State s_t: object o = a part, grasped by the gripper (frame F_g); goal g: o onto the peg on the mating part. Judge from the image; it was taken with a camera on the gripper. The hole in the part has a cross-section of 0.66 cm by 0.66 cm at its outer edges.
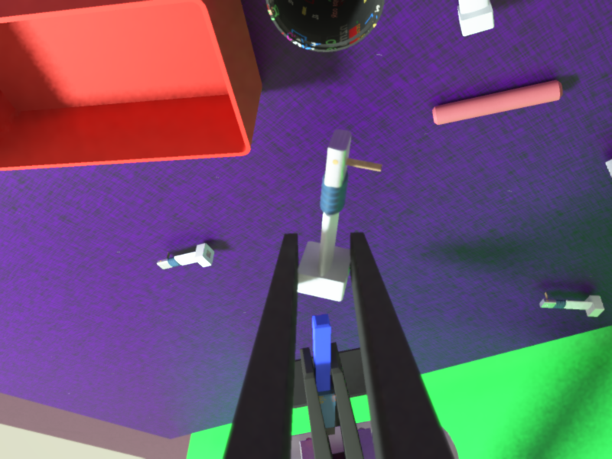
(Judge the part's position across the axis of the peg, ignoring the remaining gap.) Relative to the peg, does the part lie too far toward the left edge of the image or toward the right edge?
It lies too far toward the right edge.
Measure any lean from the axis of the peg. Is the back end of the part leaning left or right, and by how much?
Right, 4.8°
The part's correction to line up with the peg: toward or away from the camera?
Away
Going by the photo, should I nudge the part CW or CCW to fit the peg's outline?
Nudge it 21.7° CCW.
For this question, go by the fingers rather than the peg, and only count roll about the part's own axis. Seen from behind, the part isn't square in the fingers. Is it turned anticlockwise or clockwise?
clockwise
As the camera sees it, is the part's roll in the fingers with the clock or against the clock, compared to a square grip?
with the clock
